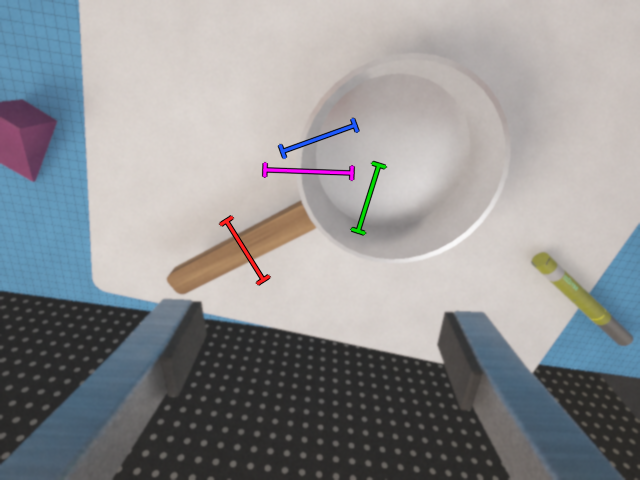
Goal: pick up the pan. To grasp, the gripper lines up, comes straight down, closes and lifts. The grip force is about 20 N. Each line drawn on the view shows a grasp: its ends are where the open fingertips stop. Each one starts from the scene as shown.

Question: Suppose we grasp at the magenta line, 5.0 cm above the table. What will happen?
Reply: The fingers miss it, and close on air.

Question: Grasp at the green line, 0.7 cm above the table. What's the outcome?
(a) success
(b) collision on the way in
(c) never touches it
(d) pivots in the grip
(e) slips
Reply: b
